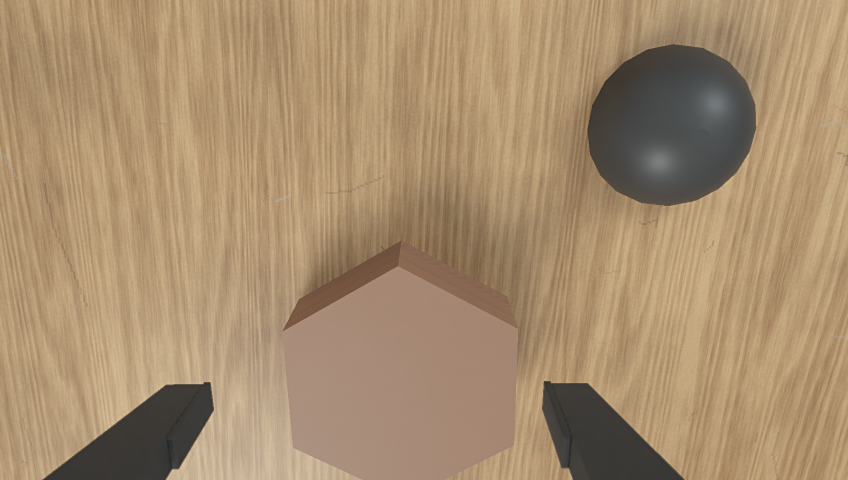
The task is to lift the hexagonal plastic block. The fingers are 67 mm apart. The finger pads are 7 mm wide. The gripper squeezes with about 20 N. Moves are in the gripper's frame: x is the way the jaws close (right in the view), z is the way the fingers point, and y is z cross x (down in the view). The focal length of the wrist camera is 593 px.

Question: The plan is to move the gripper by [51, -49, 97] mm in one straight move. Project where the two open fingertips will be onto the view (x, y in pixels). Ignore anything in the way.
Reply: [447, 107] and [647, 106]

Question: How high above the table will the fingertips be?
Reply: -3 mm

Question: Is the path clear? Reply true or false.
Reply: false
